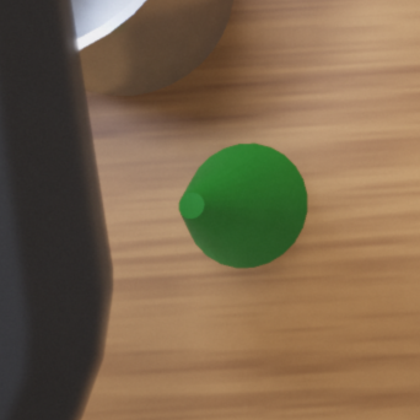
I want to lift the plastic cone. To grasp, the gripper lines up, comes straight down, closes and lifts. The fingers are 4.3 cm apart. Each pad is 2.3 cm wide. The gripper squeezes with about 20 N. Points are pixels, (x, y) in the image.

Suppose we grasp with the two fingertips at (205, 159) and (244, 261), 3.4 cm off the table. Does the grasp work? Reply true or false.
true
